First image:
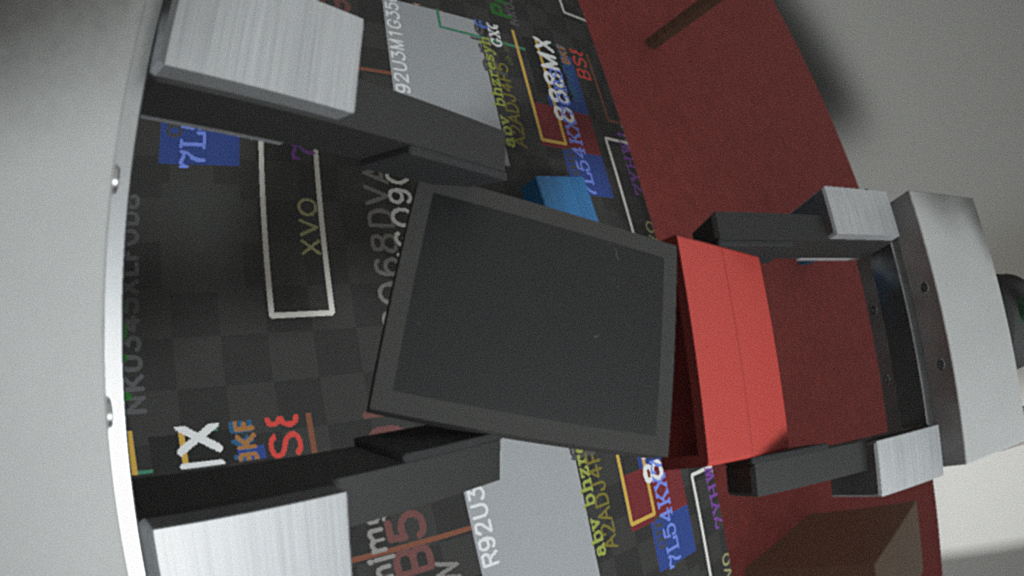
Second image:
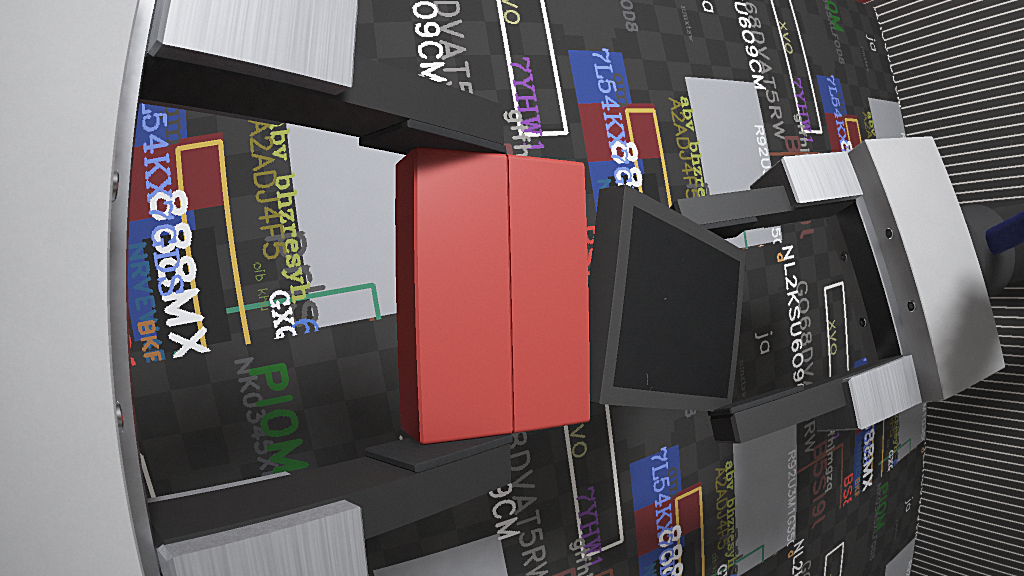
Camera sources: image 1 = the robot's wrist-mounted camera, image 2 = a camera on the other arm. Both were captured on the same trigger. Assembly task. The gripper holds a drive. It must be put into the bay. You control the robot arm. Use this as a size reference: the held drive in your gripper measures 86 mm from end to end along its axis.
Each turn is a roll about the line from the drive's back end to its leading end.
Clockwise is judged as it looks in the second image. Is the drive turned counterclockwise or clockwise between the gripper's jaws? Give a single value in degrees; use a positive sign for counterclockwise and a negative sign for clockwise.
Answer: -17
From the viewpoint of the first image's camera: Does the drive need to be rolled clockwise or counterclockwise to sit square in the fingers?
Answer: Clockwise
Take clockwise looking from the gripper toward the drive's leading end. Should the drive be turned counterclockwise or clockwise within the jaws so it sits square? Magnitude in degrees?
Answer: Clockwise, 17°
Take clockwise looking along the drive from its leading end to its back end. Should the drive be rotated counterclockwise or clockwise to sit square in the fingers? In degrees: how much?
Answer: Counterclockwise, 17°
